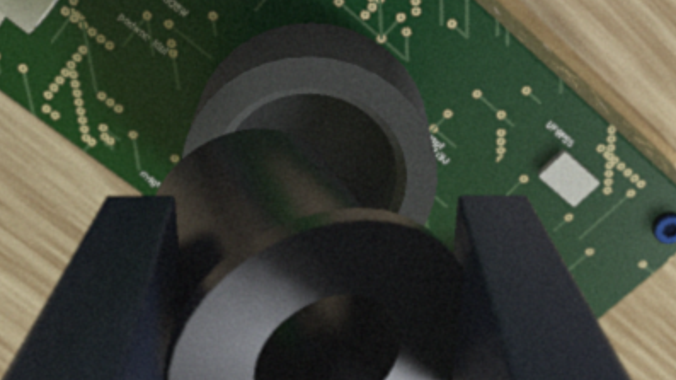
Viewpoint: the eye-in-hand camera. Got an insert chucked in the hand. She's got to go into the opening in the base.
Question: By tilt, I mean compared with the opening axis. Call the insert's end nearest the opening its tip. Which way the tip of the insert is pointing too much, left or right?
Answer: It points too much to the left.

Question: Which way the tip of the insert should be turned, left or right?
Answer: It should be turned to the right.

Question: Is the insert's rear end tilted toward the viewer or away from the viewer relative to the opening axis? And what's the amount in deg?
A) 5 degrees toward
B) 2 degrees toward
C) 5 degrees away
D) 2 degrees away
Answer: D

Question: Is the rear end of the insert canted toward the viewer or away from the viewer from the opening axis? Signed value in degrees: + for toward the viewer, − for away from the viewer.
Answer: -2
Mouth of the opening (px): (309, 180)
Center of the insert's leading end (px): (245, 217)
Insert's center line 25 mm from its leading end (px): (321, 347)
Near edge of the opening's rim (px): (319, 97)
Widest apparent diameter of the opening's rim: 177 px
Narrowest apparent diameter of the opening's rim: 159 px
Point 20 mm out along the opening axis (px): (305, 253)
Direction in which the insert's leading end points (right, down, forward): [-0.35, -0.51, 0.79]
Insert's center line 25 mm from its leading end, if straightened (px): (224, 340)
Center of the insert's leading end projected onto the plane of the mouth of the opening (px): (256, 154)
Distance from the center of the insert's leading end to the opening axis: 8 mm
